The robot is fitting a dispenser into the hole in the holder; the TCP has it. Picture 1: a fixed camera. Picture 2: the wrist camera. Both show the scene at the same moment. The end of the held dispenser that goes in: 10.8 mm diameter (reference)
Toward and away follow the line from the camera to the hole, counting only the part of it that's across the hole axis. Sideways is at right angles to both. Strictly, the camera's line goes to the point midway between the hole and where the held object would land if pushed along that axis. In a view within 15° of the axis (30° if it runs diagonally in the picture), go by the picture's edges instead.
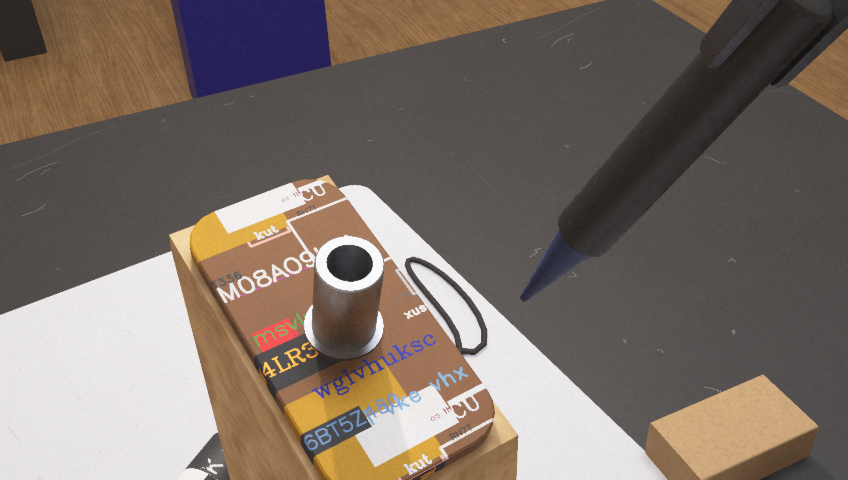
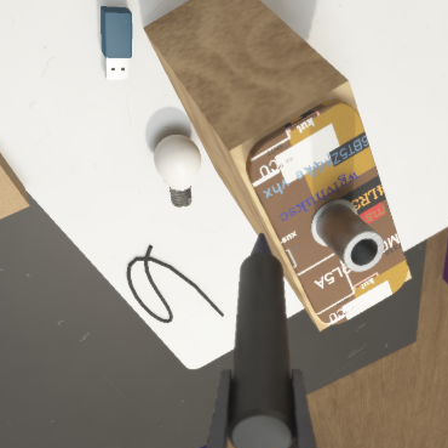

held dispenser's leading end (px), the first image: (523, 298)
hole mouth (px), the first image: (349, 262)
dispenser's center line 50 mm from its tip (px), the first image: (637, 173)
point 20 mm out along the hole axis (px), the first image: (354, 212)
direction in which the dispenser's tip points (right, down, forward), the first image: [-0.41, 0.58, 0.71]
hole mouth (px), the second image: (364, 252)
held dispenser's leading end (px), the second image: (261, 235)
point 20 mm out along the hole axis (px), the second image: (389, 276)
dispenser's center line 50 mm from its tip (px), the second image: (261, 307)
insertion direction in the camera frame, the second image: [-0.30, -0.55, 0.78]
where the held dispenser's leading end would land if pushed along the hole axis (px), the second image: (261, 235)
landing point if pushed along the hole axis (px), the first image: (523, 299)
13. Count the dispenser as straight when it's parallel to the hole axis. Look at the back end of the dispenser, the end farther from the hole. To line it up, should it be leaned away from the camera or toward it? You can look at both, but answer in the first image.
Toward it
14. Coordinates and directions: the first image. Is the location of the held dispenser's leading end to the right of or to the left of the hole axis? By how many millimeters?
right, 44.7 mm
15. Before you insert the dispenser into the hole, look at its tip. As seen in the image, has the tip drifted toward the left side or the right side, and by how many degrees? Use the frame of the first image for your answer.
The left side, 17 degrees
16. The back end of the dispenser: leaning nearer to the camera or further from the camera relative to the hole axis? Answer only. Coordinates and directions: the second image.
nearer
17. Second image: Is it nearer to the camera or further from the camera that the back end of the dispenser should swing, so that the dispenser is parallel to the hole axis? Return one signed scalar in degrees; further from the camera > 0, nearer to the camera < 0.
13
